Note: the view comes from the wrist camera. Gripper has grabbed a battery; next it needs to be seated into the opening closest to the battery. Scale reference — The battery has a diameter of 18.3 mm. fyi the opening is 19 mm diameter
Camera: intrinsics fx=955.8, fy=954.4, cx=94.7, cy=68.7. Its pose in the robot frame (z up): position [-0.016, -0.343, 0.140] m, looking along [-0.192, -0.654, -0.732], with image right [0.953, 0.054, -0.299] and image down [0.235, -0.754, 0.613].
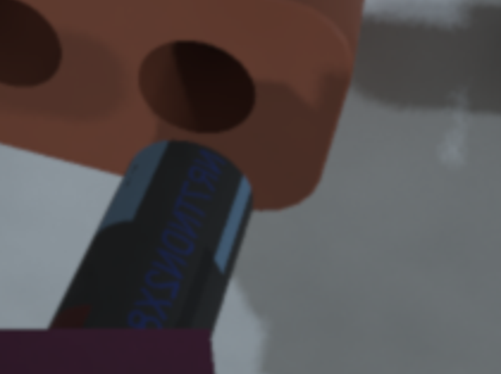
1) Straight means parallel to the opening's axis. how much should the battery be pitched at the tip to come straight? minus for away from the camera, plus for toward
+4°

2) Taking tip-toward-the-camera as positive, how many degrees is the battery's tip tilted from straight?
-4 degrees

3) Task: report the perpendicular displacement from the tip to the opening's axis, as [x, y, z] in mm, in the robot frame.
[-4.0, -0.4, 0.0]

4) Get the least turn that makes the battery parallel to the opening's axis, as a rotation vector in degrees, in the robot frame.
[4, 3, 0]

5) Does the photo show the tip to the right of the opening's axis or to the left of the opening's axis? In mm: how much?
3.9 mm right

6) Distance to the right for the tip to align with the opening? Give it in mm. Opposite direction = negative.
-3.9

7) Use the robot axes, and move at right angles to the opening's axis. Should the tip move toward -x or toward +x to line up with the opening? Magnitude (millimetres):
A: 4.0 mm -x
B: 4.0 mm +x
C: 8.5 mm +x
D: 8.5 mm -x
A

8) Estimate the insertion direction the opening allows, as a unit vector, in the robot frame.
[0.00, 0.00, -1.00]

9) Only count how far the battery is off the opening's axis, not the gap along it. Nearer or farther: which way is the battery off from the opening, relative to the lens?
Nearer

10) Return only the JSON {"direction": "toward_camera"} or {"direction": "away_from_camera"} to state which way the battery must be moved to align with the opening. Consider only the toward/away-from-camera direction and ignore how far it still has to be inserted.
{"direction": "away_from_camera"}

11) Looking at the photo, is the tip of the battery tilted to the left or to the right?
To the right.

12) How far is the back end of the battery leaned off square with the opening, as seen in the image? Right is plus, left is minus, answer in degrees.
-3°

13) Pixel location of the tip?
(189, 190)

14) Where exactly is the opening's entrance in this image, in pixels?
(195, 88)

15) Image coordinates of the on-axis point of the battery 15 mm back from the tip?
(158, 265)

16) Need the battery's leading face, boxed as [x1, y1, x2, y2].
[127, 138, 253, 239]

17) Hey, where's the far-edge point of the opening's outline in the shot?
(182, 129)

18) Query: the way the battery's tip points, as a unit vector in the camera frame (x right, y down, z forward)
[0.34, -0.54, 0.77]

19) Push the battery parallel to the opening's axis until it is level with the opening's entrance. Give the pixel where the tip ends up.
(220, 93)

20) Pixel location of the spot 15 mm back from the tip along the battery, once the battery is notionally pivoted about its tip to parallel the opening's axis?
(162, 272)

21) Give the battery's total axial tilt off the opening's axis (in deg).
5
